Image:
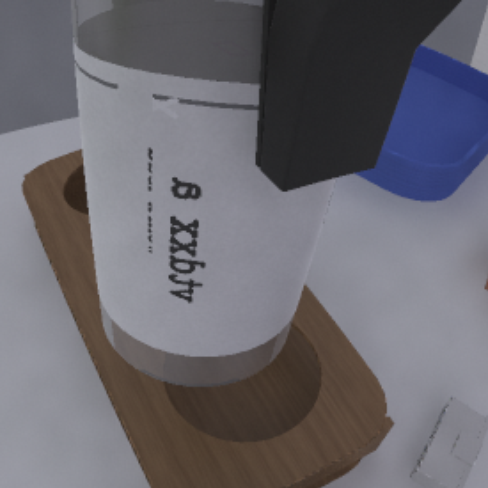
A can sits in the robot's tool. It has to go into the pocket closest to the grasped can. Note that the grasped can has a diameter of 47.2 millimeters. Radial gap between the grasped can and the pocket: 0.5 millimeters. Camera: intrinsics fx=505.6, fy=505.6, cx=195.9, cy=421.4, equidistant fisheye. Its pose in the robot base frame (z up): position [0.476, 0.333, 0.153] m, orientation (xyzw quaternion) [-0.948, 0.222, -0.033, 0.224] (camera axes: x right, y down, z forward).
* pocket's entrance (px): [242, 369]
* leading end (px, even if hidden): [196, 313]
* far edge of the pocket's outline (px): [241, 307]
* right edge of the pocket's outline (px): [321, 370]
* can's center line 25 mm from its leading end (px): [203, 237]
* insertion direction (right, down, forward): [0.04, 0.44, 0.90]
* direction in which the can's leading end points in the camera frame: [-0.06, 0.49, 0.87]
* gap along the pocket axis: 29 mm
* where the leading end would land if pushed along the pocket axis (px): [199, 372]
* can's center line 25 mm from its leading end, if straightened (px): [191, 241]

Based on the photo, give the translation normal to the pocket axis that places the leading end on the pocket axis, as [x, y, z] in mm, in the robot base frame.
[12.2, -4.8, 0.0]

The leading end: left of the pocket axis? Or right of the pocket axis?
left

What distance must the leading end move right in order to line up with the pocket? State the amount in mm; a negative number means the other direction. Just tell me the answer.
13

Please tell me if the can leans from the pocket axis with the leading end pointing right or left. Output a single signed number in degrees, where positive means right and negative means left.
-5.4

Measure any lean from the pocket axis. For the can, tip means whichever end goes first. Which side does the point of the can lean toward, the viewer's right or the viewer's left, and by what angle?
The viewer's left, 5.4°

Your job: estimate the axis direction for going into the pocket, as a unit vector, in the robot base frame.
[0.00, 0.00, -1.00]

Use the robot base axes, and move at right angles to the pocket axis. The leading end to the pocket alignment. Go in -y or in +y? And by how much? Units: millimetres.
5 mm -y

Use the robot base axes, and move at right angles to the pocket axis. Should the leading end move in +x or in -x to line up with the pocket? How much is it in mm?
12 mm +x

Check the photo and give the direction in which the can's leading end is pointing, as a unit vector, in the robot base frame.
[-0.11, -0.01, -0.99]

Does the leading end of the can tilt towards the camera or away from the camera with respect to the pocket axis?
towards

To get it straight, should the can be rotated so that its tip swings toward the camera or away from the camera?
Away from the camera

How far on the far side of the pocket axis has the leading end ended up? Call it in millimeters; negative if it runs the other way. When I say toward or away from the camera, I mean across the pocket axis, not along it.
-1
